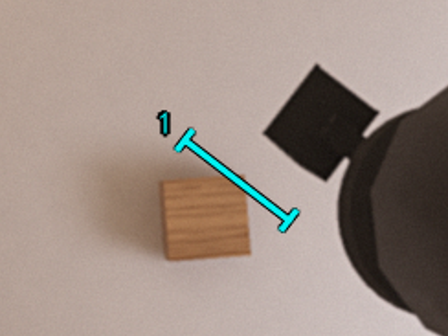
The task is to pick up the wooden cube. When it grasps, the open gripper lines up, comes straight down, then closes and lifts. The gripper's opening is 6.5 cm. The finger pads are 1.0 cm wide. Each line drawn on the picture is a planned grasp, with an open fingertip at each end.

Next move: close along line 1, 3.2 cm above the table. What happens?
It slips out as the fingers close.
